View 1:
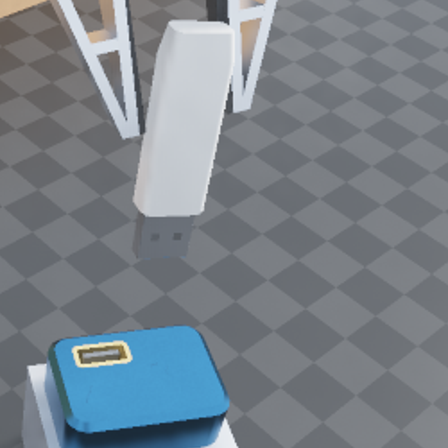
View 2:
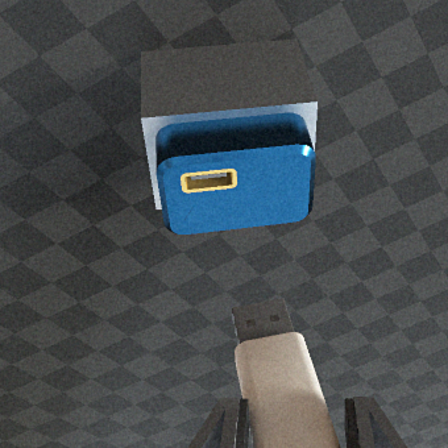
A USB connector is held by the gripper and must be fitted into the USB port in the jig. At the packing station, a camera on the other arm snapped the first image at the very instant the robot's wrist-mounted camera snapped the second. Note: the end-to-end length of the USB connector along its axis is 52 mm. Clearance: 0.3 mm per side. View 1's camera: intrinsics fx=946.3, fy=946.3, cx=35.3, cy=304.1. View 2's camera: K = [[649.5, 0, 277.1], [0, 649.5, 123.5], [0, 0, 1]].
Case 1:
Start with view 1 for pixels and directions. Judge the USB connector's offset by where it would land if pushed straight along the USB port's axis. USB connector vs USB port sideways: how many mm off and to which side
9 mm, right
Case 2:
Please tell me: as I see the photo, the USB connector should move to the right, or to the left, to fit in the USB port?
To the left
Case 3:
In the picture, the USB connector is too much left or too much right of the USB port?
Too much right
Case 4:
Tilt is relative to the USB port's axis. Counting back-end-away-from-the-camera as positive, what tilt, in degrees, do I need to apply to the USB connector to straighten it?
-12 degrees
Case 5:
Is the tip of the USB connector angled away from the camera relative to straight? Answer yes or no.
no
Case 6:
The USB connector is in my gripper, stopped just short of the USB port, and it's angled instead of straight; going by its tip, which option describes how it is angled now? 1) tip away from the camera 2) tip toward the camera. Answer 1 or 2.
2
